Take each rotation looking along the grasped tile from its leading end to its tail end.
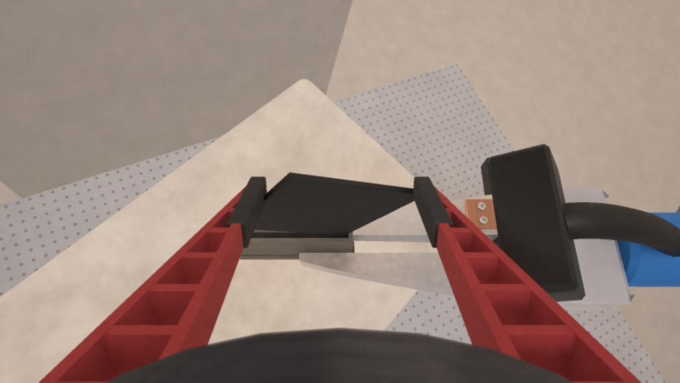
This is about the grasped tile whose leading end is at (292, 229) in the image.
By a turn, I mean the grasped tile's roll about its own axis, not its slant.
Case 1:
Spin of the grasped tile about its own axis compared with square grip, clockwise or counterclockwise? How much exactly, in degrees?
clockwise, 6.0°

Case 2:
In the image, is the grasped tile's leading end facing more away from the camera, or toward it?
away
